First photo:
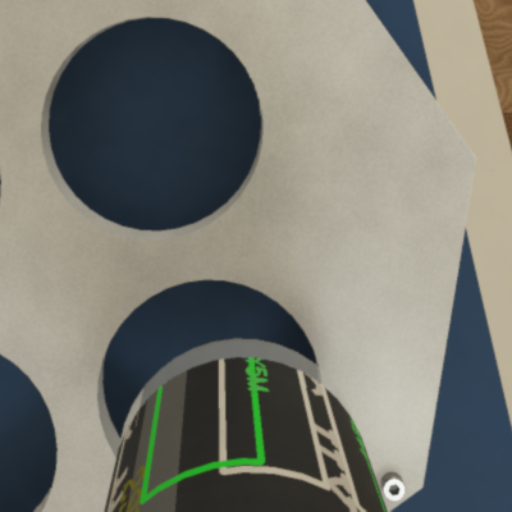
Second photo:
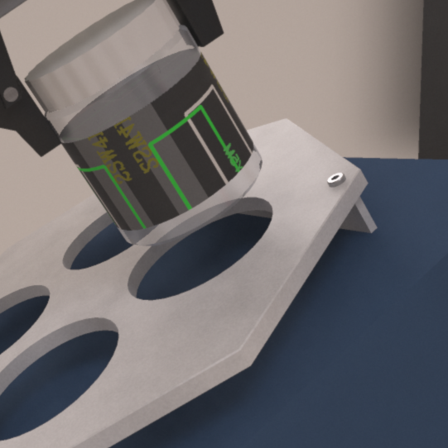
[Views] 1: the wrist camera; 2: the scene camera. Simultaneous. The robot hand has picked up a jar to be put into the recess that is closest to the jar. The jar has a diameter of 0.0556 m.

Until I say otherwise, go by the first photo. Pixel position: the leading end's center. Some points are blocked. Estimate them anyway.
[240, 453]
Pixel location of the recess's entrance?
[209, 393]
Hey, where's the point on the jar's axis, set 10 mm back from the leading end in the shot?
[242, 494]
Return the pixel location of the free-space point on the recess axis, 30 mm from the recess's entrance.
[207, 500]
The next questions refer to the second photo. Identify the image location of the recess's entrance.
[197, 246]
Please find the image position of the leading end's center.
[193, 200]
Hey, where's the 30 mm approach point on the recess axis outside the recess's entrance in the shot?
[155, 179]
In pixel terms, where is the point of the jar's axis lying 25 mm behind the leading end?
[157, 142]
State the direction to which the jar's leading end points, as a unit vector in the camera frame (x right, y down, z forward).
[0.53, 0.79, 0.31]
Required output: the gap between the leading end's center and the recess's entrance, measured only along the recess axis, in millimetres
16
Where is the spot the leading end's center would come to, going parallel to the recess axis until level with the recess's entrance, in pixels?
[216, 236]
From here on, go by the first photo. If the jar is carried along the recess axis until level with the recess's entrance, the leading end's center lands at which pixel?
[237, 400]
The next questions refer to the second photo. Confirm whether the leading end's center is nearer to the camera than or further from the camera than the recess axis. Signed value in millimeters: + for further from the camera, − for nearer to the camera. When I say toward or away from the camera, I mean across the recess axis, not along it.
-1
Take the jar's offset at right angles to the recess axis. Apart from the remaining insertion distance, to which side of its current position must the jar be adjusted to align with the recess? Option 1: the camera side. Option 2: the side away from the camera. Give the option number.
2
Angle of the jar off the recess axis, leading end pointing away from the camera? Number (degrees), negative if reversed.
1
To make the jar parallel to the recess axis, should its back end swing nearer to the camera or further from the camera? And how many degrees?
1 deg further
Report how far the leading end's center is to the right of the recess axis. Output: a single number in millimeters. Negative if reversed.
8
